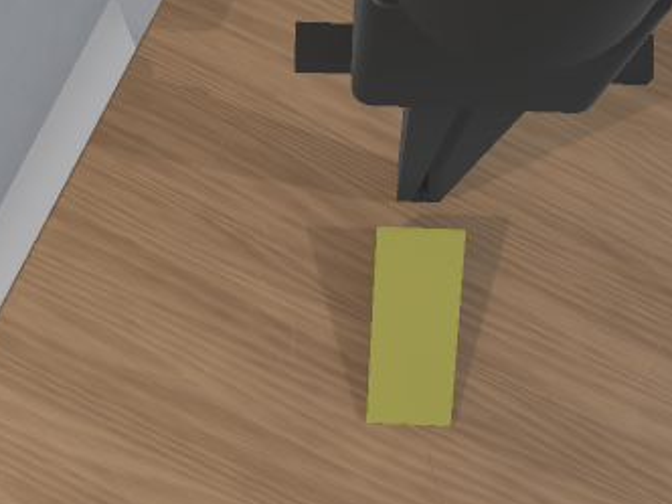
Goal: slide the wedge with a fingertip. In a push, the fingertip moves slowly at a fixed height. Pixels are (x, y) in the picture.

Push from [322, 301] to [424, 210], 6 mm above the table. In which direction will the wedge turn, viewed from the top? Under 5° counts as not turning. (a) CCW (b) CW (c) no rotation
b
